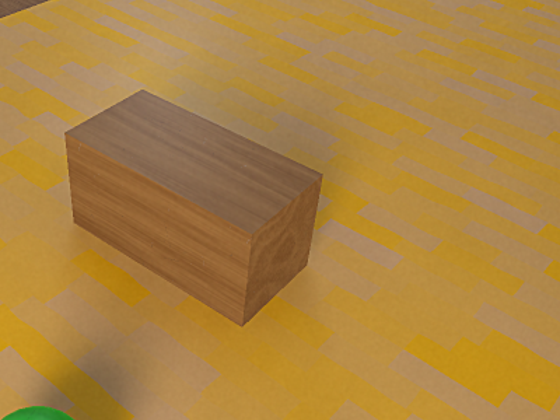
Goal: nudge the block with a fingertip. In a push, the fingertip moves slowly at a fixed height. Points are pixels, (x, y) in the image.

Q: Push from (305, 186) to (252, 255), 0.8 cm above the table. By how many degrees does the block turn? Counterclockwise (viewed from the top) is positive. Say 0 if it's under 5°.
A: -32
